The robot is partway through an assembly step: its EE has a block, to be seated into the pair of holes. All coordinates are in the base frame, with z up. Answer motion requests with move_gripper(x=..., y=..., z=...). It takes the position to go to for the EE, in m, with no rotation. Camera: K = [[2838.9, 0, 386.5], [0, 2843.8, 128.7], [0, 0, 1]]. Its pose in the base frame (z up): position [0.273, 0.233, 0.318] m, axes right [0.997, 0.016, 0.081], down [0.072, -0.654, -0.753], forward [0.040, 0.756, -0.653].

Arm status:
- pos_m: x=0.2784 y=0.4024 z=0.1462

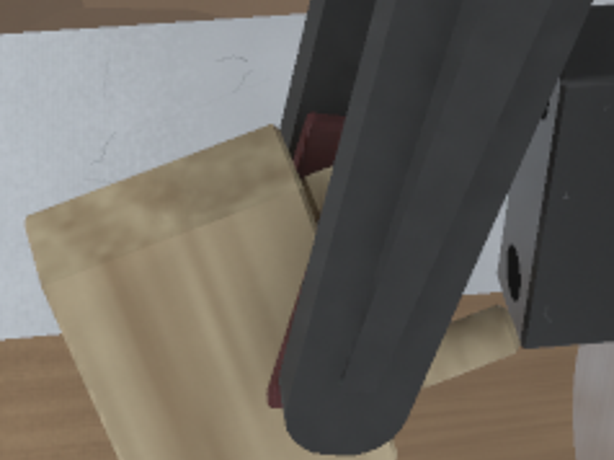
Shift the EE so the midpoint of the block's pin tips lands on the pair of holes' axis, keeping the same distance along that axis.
move_gripper(x=0.2776, y=0.4062, z=0.1486)

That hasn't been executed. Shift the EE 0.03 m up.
move_gripper(x=0.2784, y=0.4024, z=0.1762)
